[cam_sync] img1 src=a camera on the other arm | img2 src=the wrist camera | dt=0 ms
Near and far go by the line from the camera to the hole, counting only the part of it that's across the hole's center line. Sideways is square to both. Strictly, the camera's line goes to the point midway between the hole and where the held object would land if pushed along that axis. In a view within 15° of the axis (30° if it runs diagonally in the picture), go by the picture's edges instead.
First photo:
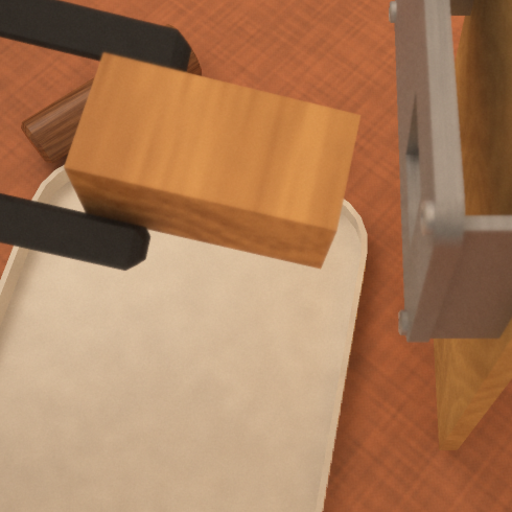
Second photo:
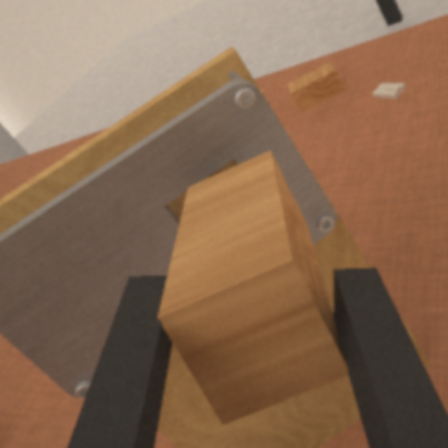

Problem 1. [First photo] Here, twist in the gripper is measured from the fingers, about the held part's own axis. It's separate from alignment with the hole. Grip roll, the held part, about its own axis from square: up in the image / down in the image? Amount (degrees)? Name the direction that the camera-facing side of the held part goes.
24° up
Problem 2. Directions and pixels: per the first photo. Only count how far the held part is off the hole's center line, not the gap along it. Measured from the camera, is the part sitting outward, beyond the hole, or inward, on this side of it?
Inward
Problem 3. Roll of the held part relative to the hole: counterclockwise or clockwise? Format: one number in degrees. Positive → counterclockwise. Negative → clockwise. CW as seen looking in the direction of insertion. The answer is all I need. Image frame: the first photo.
-6
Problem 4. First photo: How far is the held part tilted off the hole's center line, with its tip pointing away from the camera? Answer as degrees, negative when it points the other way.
3
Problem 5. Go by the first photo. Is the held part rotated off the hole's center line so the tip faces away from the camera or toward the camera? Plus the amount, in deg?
3° away
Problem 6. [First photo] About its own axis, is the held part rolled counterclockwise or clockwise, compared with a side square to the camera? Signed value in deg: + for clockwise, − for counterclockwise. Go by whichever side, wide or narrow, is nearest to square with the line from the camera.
-23
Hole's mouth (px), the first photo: (412, 172)
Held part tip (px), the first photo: (339, 195)
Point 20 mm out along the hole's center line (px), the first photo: (327, 172)
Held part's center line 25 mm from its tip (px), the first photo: (229, 169)
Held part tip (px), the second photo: (248, 206)
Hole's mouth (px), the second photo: (221, 211)
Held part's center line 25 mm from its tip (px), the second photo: (251, 254)
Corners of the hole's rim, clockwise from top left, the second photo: (163, 206), (234, 158), (274, 216), (208, 262)
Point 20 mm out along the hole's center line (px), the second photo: (234, 246)
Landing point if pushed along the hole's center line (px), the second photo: (235, 181)
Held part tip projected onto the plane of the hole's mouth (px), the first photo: (417, 196)
